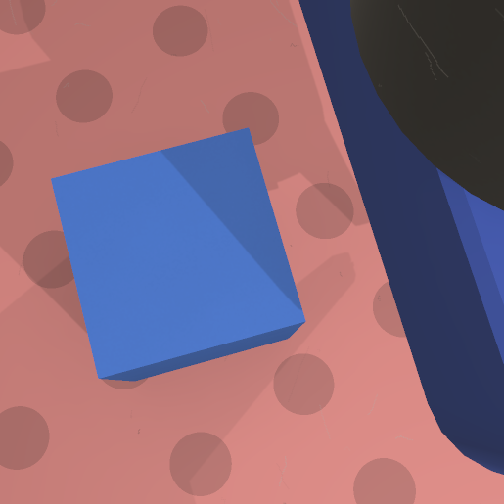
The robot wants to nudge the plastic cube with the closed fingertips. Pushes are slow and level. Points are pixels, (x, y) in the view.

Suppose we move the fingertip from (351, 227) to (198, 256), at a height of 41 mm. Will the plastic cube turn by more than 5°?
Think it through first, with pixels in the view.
In the view, it goes mostly left.
The center of mass is at (185, 269). Projected to the push's height, it's at (181, 260).
The push's line passes through the center of mass.
Pushing left, through the center of mass, slides it with almost no turn.
Answer: No
